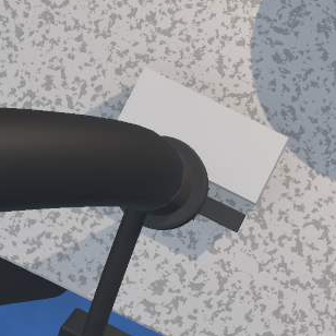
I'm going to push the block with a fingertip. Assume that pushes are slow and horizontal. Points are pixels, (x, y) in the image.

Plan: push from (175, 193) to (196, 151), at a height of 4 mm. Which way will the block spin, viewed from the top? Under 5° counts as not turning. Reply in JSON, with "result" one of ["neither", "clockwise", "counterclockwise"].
{"result": "neither"}
